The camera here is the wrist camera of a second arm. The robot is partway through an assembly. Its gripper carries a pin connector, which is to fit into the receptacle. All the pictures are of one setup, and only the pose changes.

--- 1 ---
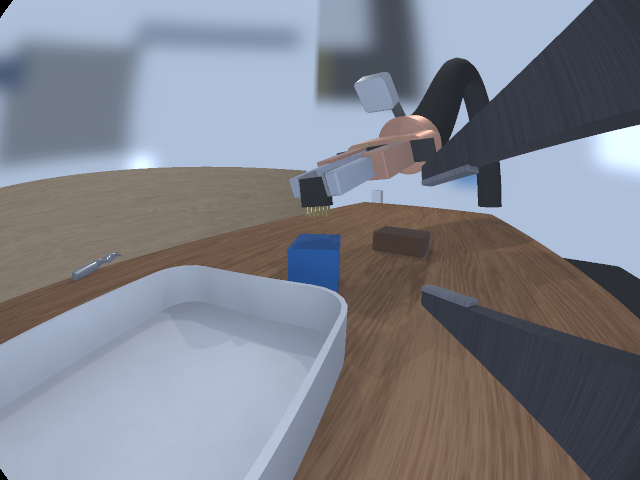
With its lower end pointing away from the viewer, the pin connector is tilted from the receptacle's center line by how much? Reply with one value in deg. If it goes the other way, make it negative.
-2
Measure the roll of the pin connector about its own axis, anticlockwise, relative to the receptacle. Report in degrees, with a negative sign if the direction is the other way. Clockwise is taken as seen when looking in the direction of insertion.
-27
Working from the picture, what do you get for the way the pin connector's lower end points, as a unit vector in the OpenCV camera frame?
[0.09, 0.97, 0.21]

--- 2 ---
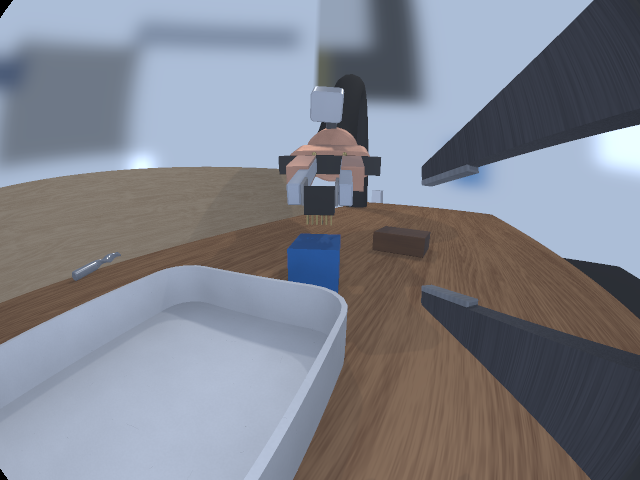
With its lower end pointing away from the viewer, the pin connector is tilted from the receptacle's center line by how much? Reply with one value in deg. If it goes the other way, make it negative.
0
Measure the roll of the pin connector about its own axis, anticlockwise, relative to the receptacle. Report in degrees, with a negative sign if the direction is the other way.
0
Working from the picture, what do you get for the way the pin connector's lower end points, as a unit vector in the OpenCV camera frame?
[-0.02, 0.97, 0.24]

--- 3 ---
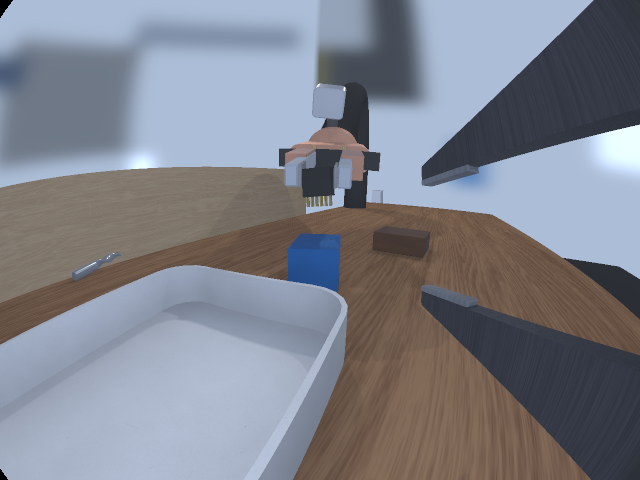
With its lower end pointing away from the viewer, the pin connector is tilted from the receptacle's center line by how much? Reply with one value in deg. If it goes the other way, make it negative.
-4
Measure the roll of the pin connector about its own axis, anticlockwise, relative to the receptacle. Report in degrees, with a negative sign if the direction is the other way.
-13
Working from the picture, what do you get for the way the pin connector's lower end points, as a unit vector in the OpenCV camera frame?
[0.06, 0.98, 0.18]
